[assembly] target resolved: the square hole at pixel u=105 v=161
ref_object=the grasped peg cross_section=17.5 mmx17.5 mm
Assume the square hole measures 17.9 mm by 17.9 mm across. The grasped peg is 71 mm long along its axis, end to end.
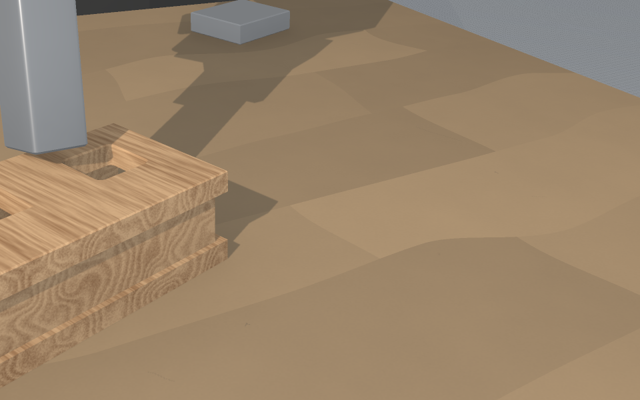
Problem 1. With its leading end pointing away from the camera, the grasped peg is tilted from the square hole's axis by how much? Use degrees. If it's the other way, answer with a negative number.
-13
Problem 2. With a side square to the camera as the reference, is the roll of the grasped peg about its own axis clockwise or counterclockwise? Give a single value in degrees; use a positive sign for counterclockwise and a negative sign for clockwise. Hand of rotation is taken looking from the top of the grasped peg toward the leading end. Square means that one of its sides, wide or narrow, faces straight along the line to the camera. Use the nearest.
30
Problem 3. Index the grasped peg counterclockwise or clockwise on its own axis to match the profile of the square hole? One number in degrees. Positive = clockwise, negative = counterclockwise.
-4
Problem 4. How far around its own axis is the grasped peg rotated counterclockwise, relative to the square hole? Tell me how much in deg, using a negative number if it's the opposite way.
-4
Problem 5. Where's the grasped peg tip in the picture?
(46, 146)
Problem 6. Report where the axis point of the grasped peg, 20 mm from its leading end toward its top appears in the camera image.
(39, 77)
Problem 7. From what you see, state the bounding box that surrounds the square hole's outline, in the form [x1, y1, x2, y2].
[60, 143, 148, 180]
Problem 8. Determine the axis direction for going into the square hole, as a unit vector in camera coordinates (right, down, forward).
[-0.06, 0.88, 0.47]
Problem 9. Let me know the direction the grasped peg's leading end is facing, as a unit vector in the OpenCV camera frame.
[0.00, 0.96, 0.27]
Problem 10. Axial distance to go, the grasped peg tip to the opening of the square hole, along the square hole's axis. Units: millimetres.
4 mm
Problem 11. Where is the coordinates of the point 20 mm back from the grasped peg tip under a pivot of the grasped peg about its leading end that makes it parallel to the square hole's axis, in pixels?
(39, 81)
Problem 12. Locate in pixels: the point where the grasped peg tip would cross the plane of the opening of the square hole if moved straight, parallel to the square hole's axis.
(48, 160)
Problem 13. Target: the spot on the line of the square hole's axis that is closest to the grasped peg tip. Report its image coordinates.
(104, 147)
